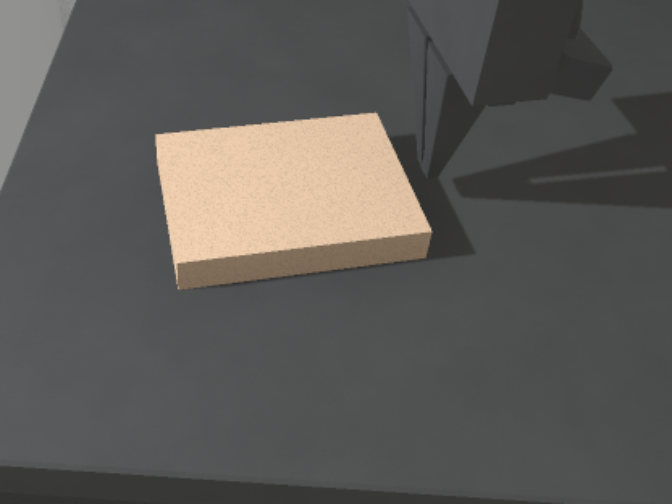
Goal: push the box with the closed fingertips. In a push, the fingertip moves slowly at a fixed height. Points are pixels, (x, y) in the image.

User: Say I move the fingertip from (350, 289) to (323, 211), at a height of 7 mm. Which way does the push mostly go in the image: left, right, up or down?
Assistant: up

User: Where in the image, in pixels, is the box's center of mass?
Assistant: (285, 193)

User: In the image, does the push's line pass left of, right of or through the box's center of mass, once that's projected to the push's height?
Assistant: Right of it

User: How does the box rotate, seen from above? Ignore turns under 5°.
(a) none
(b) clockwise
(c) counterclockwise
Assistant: c
